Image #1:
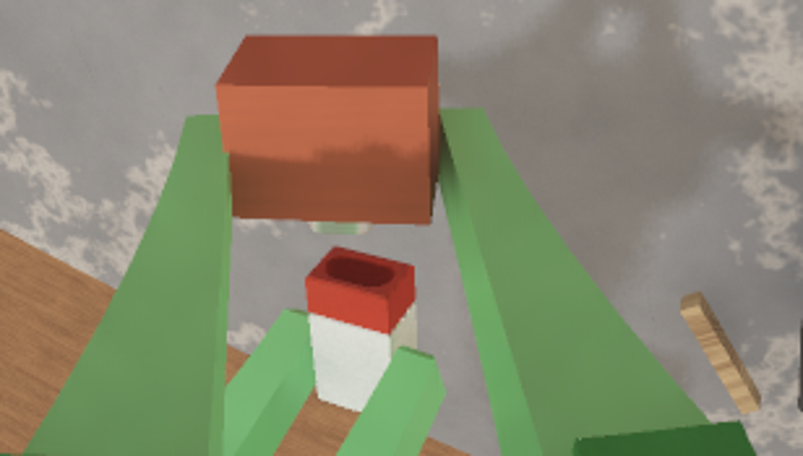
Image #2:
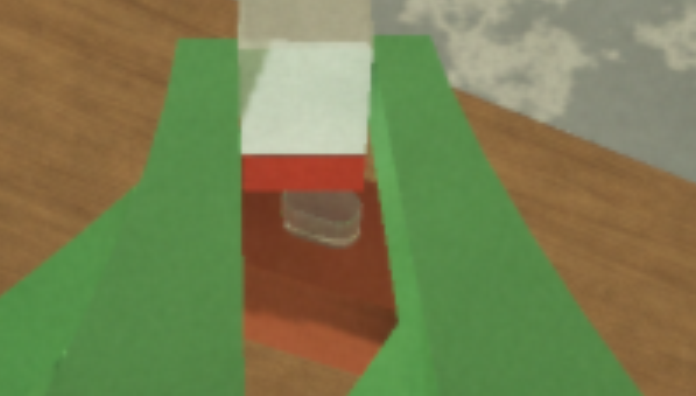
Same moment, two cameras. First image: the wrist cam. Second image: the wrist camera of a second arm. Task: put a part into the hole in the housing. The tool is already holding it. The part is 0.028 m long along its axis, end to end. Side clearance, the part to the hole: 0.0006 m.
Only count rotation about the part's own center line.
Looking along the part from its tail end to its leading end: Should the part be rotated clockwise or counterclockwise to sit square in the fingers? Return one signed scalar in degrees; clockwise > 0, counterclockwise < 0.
-13
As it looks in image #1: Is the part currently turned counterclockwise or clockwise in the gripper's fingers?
Clockwise
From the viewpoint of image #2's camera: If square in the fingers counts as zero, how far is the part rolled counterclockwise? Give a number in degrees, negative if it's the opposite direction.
13
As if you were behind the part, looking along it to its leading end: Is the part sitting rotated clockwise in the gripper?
Yes
